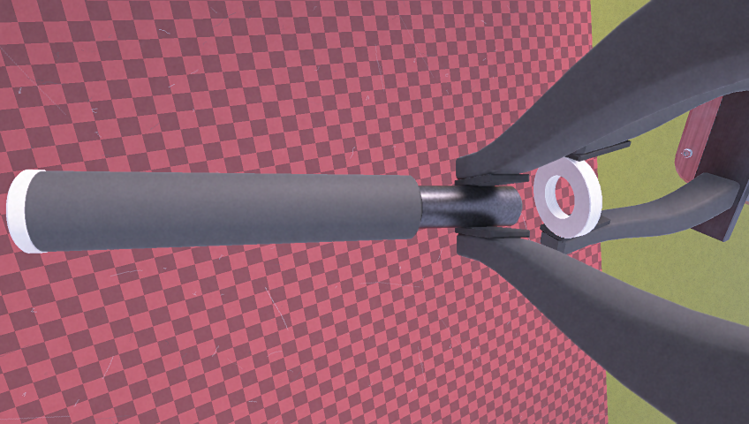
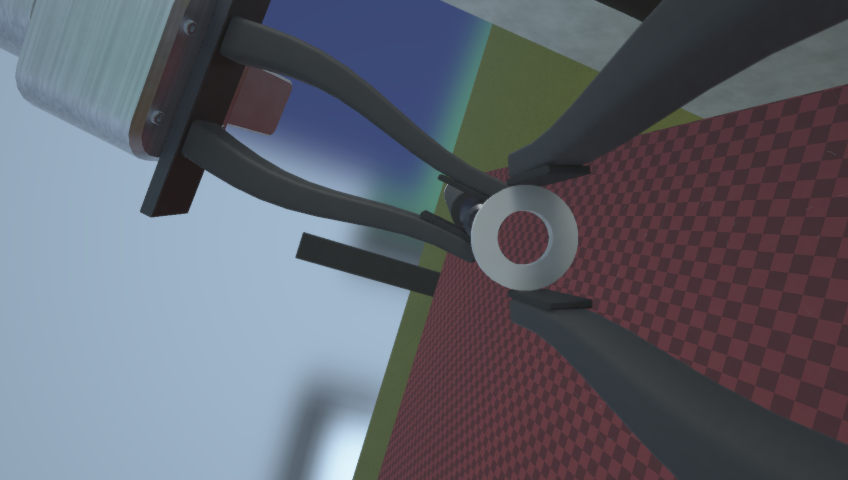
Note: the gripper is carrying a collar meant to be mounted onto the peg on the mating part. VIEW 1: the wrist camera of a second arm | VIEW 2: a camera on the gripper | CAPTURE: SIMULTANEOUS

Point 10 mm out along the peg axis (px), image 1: (537,205)
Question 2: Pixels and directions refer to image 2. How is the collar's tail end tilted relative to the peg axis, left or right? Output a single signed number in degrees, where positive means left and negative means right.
-1.0
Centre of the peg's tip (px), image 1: (512,205)
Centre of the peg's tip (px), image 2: (482,223)
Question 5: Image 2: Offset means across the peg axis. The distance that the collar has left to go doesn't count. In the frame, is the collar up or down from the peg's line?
It's down from the line in the frame.
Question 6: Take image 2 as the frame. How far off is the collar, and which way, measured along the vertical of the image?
0.9 mm toward the bottom
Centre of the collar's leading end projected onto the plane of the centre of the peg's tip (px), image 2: (507,225)
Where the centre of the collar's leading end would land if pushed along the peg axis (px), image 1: (497,197)
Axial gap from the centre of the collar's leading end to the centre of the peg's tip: 26.5 mm
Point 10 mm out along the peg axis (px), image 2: (486,227)
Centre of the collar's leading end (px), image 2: (521,237)
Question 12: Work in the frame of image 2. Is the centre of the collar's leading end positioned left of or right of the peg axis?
Right
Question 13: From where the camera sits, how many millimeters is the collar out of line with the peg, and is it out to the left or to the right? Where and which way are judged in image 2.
9.0 mm, to the right
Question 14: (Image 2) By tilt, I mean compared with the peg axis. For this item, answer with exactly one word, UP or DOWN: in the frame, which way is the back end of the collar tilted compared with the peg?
UP
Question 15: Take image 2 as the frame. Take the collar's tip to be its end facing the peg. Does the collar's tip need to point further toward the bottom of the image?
No
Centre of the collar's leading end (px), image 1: (559,197)
